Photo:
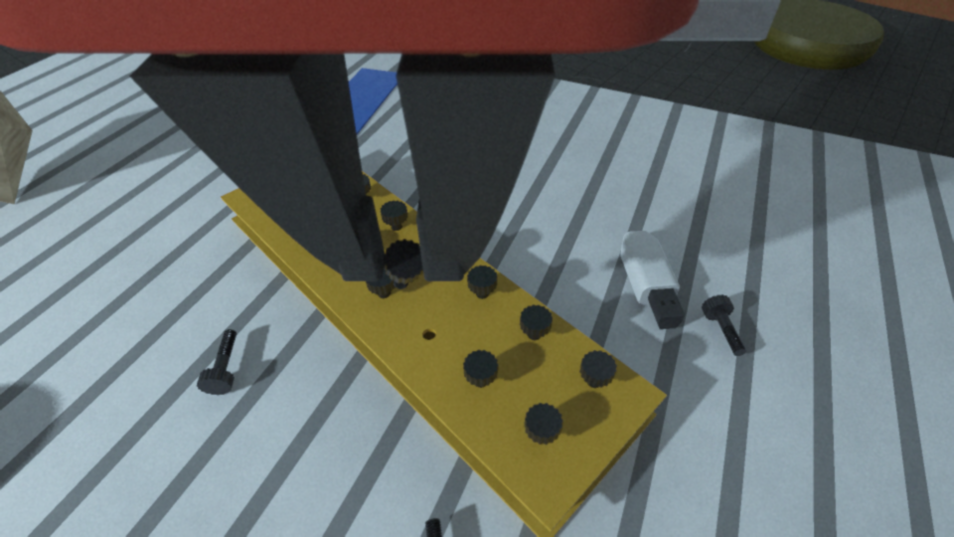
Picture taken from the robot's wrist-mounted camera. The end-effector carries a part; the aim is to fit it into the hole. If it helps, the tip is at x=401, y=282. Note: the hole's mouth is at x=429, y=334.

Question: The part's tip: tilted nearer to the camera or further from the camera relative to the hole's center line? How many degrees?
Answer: Further, 28 degrees
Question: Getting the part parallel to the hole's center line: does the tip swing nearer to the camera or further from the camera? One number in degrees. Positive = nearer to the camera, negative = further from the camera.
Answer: 28
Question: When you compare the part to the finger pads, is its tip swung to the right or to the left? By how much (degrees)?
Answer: Left, 12 degrees
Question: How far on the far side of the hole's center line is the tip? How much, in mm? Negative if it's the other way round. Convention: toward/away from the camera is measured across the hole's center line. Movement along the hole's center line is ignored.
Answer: -2.2
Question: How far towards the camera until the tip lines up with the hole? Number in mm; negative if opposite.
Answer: -2.2
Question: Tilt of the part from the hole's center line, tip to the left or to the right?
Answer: Left
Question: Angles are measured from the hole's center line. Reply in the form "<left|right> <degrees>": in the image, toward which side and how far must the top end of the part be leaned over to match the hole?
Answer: left 6
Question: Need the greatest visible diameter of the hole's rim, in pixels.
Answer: 14 px
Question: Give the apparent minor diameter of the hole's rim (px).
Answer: 11 px
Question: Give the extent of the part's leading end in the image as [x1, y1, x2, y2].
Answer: [393, 274, 408, 289]
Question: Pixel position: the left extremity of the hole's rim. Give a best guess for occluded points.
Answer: x=422, y=335
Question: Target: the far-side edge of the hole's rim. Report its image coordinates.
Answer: x=428, y=328
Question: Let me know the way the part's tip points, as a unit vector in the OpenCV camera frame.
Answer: [-0.21, 0.28, 0.94]
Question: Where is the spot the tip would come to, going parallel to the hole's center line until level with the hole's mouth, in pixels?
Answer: x=412, y=343
